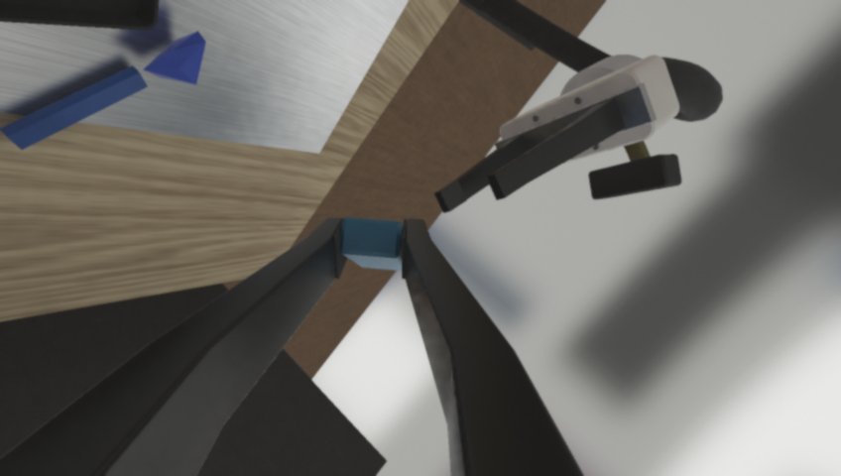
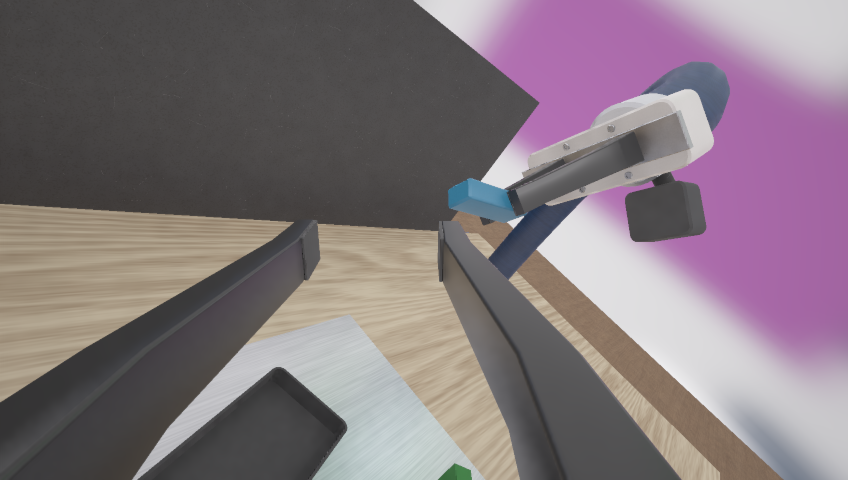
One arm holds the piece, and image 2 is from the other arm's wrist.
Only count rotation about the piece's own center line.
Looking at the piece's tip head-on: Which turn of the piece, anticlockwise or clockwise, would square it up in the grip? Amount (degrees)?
4° clockwise
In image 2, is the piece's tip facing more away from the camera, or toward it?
Toward
